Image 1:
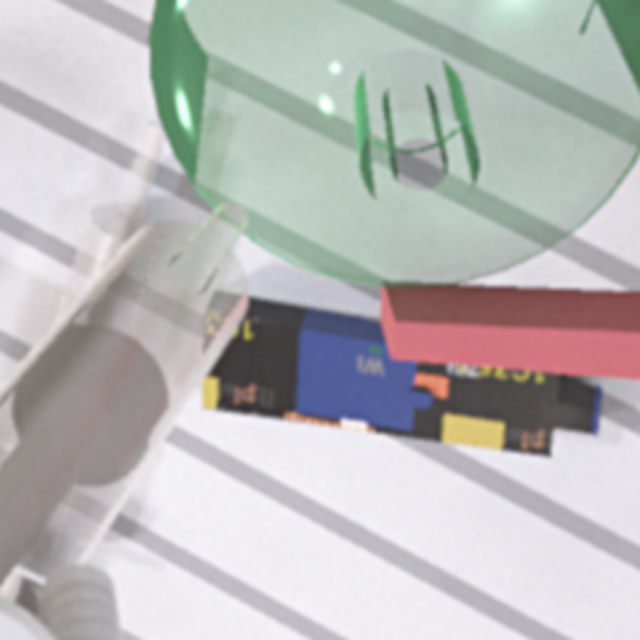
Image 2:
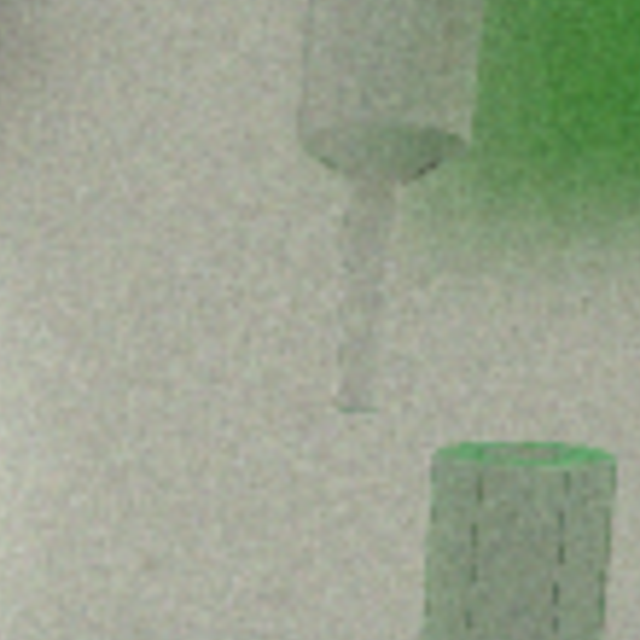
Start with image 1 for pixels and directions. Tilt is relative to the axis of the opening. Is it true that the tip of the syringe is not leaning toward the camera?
Yes
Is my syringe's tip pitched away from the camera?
Yes.
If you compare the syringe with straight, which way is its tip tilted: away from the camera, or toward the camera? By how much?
Away from the camera, 6.5 degrees
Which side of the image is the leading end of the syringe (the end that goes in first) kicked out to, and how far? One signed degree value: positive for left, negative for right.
-11.9°
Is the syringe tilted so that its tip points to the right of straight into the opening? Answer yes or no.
yes
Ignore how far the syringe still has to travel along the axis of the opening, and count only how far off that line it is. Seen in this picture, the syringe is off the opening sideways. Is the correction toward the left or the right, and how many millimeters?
Toward the right, 20 mm
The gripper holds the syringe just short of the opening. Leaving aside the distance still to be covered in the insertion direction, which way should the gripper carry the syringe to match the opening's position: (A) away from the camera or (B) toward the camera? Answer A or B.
B
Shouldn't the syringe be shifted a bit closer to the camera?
Yes
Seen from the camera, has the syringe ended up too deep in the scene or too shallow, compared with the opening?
Too deep
